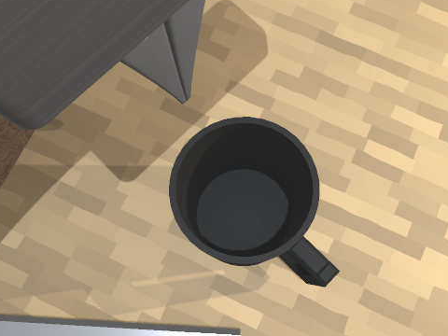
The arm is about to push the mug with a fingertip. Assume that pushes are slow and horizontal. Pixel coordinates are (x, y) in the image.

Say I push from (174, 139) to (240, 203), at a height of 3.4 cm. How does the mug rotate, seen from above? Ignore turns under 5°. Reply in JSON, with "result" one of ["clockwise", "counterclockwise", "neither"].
{"result": "neither"}
